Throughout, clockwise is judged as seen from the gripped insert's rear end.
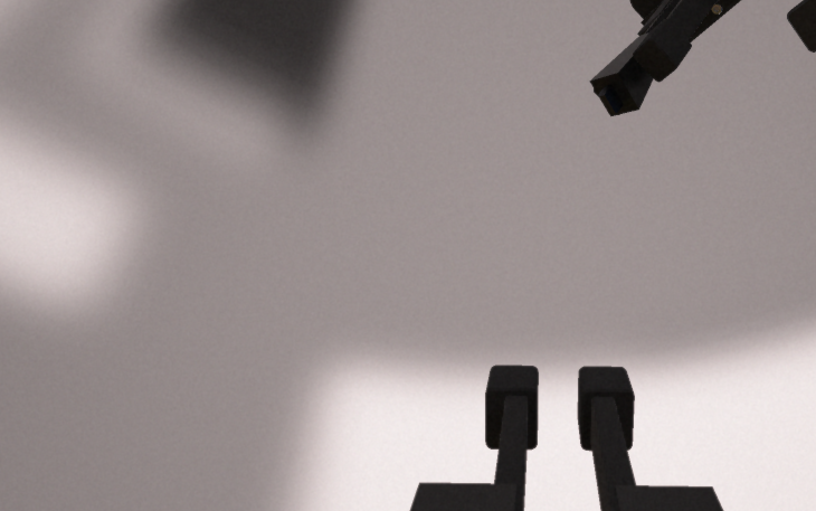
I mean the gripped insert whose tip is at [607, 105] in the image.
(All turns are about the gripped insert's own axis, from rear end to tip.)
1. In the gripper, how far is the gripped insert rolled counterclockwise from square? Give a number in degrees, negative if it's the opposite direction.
+19
